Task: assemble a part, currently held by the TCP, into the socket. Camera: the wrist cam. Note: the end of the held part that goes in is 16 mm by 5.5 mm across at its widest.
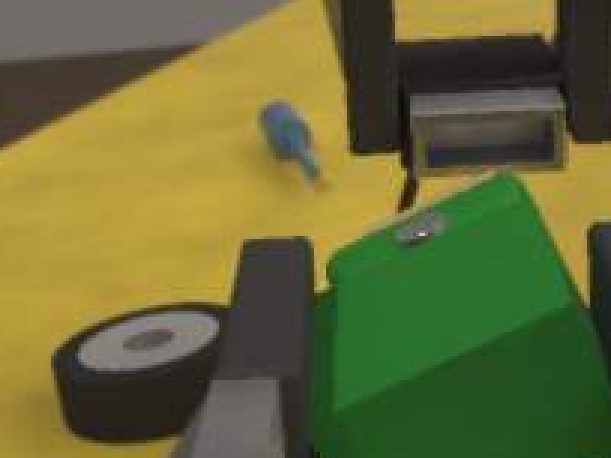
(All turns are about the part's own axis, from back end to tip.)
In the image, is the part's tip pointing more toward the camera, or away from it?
away
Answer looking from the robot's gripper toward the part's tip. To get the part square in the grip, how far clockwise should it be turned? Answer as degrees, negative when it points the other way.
24
